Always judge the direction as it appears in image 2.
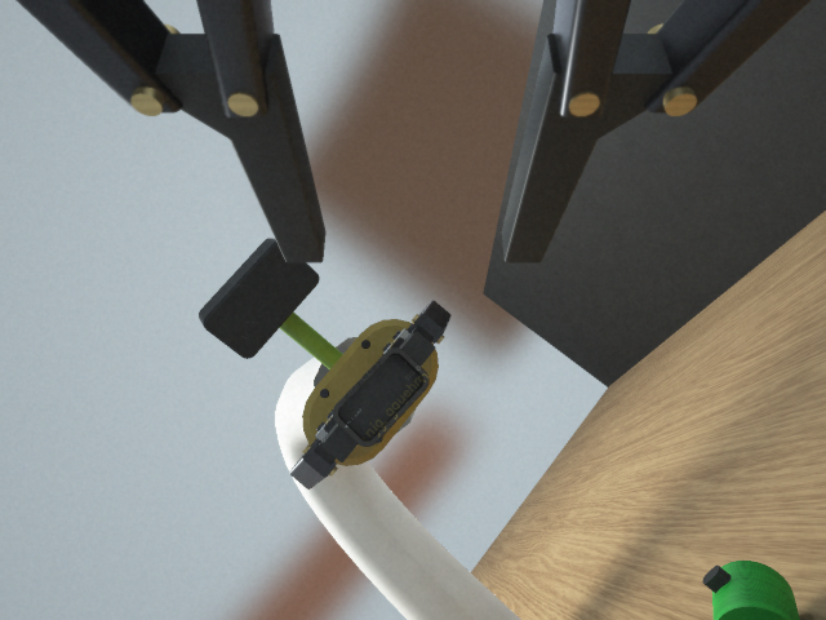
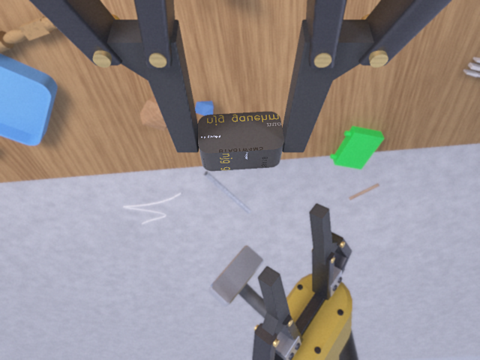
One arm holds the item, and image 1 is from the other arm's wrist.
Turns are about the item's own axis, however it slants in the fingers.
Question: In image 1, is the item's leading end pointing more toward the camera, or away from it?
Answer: toward
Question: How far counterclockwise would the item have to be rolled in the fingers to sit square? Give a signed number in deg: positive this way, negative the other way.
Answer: -4
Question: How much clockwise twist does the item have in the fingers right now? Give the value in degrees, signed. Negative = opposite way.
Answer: -4
